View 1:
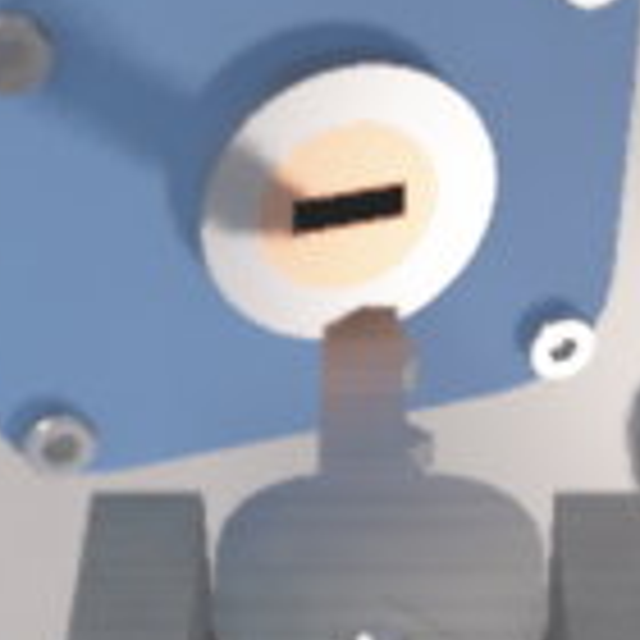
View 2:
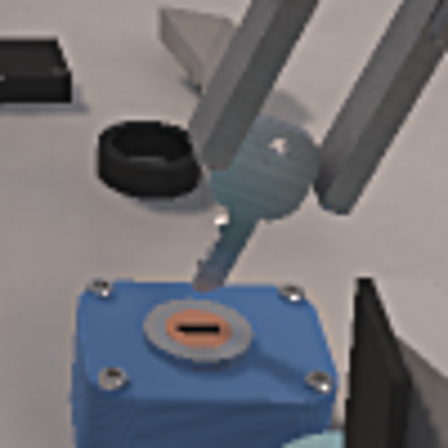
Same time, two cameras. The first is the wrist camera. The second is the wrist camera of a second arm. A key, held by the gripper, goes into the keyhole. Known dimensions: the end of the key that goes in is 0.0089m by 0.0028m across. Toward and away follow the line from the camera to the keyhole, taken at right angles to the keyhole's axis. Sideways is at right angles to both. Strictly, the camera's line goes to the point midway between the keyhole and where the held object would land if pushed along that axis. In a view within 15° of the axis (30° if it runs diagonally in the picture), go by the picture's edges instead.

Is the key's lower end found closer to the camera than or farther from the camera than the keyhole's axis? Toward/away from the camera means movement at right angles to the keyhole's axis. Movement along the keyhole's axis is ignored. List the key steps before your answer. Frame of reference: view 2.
View 2: tip at (197, 288), keyhole at (198, 328)
View 1: tip at (381, 318), keyhole at (350, 208)
Let g be the gap along the axis, d the offset away from view 2's camera, and s the offset to the right in view 2
s ≈ -1.4 mm
In view 2 it looks 8.9 mm out along the axis: 0.83 g + 0.55 d = 8.9
In view 1 it looks -2.4 mm across the axis (right is positive): -0.62 d - 0.78 s = -2.4
Solving: g = 7.0 mm, d = 5.6 mm
Answer: Farther
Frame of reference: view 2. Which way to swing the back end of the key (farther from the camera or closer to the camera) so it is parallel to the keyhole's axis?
Closer
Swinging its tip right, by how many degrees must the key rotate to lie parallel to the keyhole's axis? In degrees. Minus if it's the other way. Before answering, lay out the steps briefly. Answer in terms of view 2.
Tip at (197, 288)
30 mm back along its center line: (258, 177)
If it were straight, that would be at (213, 168)
The difference has a component of 46.4 px right
At about 4.76 px/mm, that's 46.4 / 4.76 = 9.7 mm
Its back end leans asin(9.7 / 30) = 19° that way, so its tip points left
Answer: +19
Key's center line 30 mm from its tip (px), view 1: (379, 574)
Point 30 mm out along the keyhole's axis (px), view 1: (490, 434)
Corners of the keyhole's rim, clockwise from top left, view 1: (292, 199), (407, 179), (406, 216), (292, 237)
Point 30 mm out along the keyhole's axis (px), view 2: (214, 210)
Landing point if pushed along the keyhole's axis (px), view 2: (194, 314)
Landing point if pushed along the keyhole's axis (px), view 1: (353, 270)
